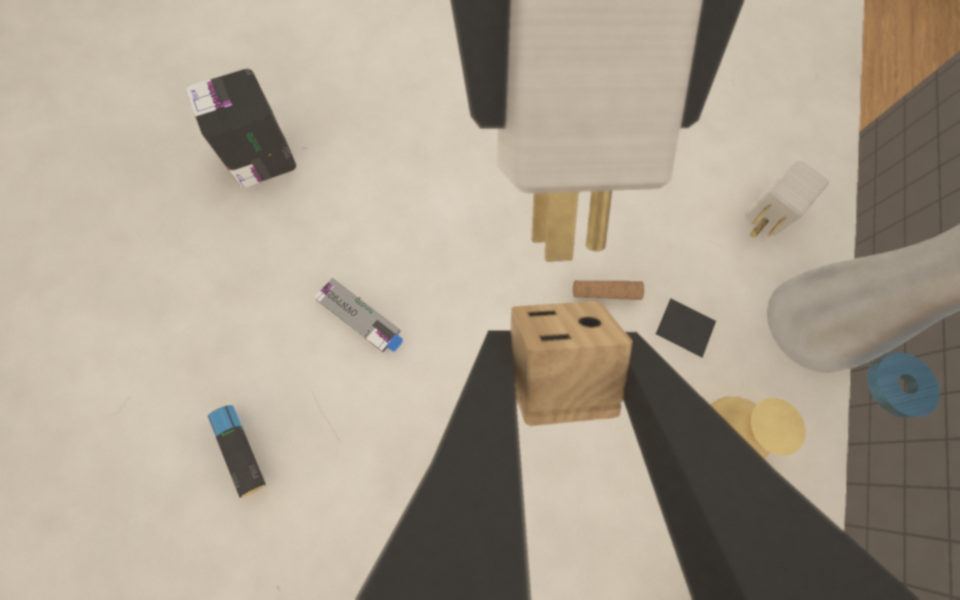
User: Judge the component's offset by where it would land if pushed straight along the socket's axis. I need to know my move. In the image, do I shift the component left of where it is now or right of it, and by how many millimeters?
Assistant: Right of it, 1 mm
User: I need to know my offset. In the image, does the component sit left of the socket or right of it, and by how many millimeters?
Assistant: Left of it, 1 mm
